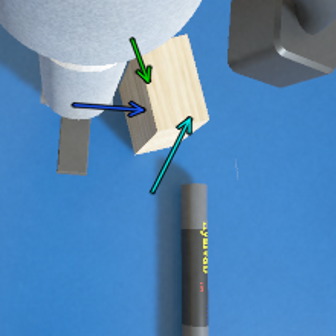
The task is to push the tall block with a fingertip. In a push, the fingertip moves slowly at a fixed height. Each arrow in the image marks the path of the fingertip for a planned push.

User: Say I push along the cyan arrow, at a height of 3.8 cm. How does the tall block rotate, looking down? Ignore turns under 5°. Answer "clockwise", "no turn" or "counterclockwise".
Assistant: counterclockwise

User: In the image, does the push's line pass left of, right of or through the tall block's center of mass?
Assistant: Right of it

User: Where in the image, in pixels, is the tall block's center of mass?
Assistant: (158, 101)

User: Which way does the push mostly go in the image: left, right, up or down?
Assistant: up

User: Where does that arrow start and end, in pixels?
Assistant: From (152, 192) to (189, 119)
